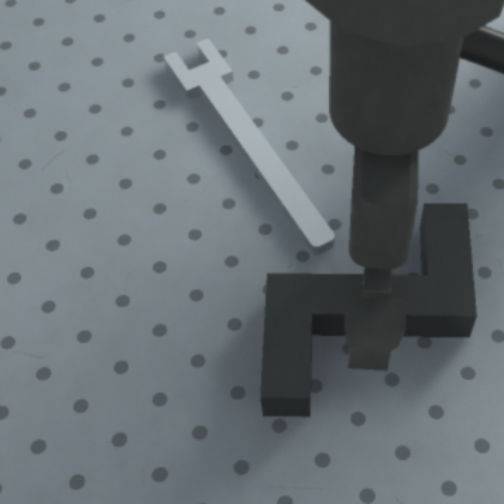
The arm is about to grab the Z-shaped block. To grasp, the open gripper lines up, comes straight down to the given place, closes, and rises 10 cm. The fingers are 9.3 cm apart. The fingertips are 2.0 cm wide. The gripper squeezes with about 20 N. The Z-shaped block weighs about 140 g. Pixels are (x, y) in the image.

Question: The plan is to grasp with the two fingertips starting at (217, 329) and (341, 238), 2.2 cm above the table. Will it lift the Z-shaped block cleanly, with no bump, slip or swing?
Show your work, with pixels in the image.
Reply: Way in: clear.
The fingers overlap it by 0.4 cm from their tips.
They meet a corner or a slope.
That's too steep for friction to hold.
Answer: No
